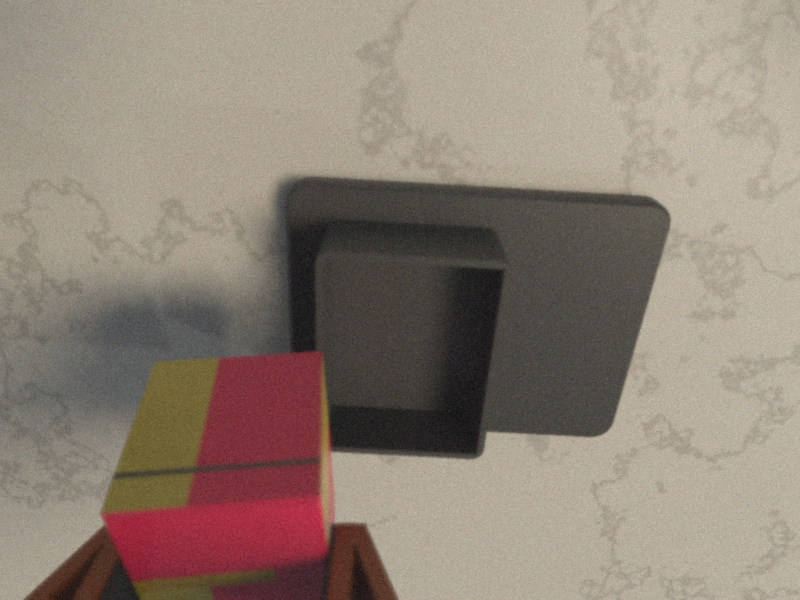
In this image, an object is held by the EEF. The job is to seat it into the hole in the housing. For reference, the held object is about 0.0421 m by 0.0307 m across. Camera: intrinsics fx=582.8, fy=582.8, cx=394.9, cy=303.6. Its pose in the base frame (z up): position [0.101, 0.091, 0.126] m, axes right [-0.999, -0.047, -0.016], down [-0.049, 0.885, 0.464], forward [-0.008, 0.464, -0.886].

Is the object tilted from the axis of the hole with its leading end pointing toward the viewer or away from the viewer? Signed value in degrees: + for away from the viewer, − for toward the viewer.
-6
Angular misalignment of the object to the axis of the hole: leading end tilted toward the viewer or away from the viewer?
toward
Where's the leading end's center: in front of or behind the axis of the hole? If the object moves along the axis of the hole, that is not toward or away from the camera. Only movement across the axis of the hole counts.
behind
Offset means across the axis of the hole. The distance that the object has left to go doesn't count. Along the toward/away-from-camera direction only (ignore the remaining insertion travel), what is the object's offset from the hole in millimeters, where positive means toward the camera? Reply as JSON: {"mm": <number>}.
{"mm": -18.7}
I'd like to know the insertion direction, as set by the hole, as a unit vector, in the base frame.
[0.00, 0.00, -1.00]
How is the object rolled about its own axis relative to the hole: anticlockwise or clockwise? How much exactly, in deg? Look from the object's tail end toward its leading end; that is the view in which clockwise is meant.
anticlockwise, 3 degrees
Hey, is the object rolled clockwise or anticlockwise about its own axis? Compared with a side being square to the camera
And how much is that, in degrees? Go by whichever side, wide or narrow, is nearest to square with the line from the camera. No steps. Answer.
anticlockwise, 13 degrees
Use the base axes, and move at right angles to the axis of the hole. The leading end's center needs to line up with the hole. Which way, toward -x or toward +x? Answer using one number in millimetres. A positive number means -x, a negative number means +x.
30.9
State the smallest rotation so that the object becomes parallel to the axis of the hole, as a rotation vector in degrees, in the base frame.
[7, 7, 0]
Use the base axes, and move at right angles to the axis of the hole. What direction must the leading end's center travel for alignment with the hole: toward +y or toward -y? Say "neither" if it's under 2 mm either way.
-y
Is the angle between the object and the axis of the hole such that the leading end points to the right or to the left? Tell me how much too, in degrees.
left, 8 degrees
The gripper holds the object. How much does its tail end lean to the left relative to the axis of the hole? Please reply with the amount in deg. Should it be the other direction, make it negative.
-8
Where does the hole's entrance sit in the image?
(406, 365)
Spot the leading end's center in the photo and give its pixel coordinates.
(254, 431)
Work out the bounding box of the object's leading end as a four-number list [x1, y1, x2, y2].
[161, 352, 330, 498]
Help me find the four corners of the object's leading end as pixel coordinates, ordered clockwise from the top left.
(161, 361), (318, 352), (330, 488), (201, 498)
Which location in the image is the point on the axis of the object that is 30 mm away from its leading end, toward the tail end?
(237, 567)
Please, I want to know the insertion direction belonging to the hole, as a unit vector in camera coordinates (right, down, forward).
[0.02, -0.46, 0.89]
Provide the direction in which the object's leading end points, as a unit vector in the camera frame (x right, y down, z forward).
[-0.10, -0.57, 0.82]
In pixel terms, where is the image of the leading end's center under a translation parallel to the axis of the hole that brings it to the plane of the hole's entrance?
(261, 412)
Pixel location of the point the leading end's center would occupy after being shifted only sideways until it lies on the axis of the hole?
(406, 383)
